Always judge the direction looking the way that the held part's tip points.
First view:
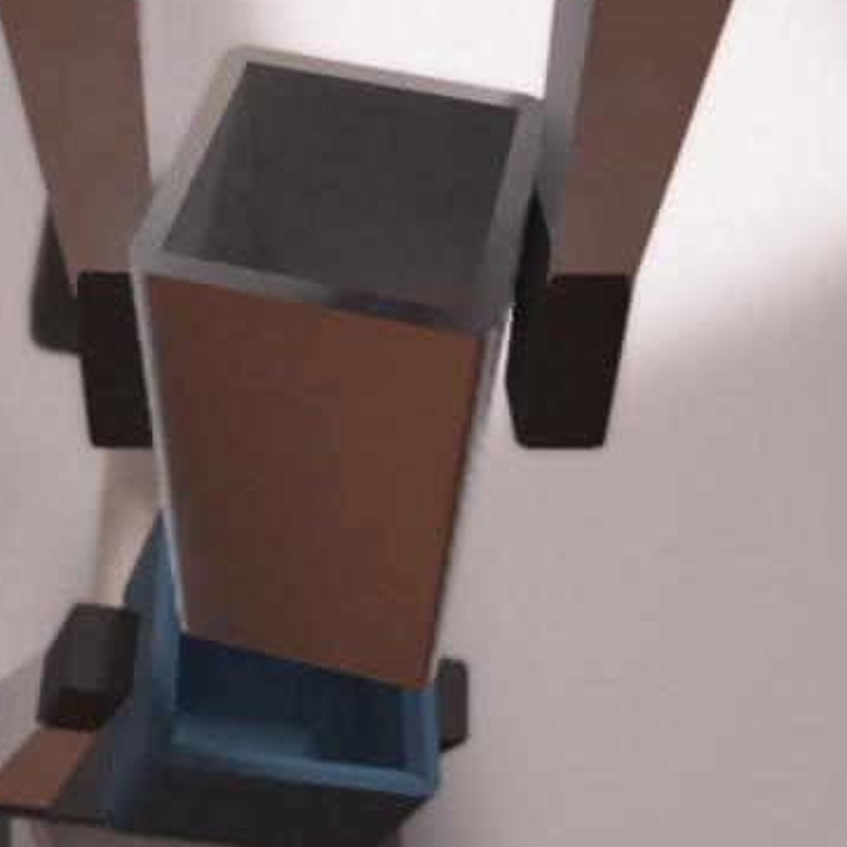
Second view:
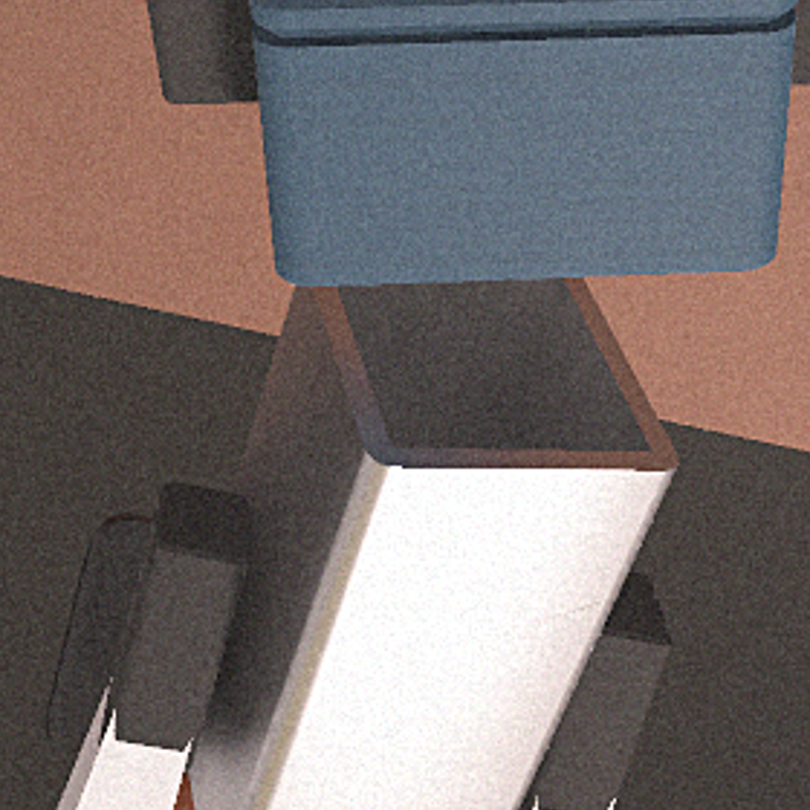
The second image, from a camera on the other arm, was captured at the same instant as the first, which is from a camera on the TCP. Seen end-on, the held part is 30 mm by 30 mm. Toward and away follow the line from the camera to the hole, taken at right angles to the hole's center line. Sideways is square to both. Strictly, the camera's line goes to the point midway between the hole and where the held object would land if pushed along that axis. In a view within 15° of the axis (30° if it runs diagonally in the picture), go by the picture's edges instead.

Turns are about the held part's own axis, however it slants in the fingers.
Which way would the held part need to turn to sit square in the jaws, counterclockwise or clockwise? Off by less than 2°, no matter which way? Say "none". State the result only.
counterclockwise
